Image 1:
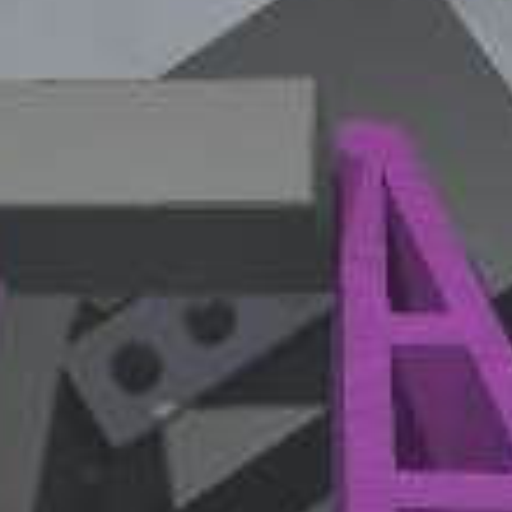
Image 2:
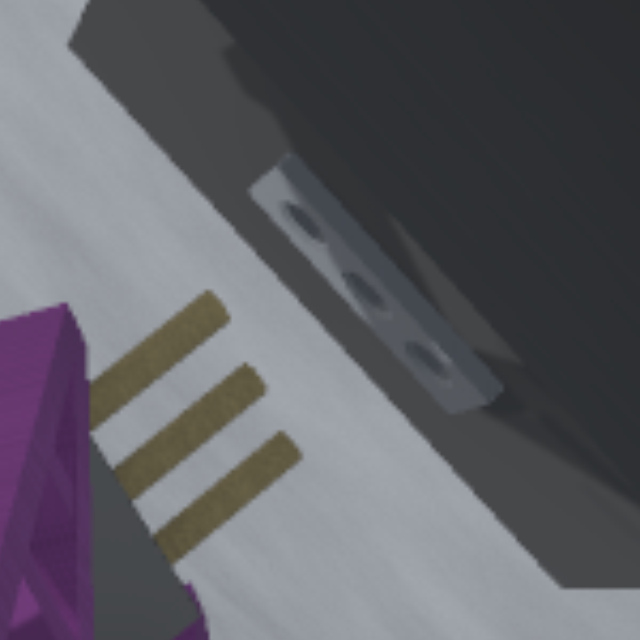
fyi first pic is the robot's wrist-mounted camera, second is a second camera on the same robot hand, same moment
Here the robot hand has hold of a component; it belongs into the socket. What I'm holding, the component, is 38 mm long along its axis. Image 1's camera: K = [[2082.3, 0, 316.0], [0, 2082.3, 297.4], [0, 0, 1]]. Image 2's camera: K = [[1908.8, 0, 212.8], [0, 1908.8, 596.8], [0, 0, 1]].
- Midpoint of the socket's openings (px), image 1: (207,319)
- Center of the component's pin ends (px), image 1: (201,291)
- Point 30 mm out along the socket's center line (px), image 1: (123,234)
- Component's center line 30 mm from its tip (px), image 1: (146,180)
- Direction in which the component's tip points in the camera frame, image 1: [0.08, 0.26, 0.96]
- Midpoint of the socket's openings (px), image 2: (366,295)
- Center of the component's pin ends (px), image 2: (255,378)
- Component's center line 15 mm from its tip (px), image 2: (117,489)
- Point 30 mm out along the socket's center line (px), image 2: (116,538)
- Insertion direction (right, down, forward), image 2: [0.70, -0.70, 0.14]
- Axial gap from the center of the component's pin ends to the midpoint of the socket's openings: 12 mm
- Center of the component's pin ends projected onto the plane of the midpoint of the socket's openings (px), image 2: (358,278)
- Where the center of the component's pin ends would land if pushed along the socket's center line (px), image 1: (231,322)
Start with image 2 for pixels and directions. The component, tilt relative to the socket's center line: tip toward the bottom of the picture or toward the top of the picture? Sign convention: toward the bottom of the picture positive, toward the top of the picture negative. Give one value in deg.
+5
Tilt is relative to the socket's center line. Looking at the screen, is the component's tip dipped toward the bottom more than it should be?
Yes
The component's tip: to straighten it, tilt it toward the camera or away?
Toward, by 2°.
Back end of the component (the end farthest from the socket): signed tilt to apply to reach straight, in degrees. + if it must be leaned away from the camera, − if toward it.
2°
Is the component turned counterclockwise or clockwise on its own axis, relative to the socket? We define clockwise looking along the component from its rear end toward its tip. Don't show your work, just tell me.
Clockwise
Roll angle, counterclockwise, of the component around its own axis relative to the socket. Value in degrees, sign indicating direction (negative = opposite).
-33
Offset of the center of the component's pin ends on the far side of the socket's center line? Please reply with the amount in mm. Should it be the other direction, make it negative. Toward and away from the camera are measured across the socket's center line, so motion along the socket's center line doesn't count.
-2
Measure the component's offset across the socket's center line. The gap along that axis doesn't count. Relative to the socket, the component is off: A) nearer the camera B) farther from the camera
A
